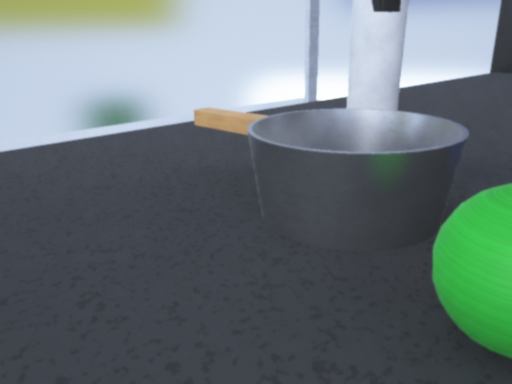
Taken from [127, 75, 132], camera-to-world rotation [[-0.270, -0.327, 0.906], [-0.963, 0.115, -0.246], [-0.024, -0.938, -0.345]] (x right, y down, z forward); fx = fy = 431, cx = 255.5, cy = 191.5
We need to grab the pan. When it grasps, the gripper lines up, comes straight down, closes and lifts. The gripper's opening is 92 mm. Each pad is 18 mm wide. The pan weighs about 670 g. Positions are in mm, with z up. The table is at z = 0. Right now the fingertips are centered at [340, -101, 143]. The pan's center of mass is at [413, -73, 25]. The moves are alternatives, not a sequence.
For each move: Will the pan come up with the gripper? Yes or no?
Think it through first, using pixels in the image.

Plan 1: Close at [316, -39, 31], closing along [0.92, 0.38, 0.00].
Open fingertips: [309, 204] and [450, 260]
Their height above the table: 31 mm
Way in: a finger hits the pan at [310, 148].
Answer: No

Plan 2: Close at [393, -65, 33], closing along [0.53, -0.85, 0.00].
Open fingertips: [310, 195] and [377, 163]
Their height above the table: 33 mm
Way in: a finger hits the pan at [316, 149].
Answer: No
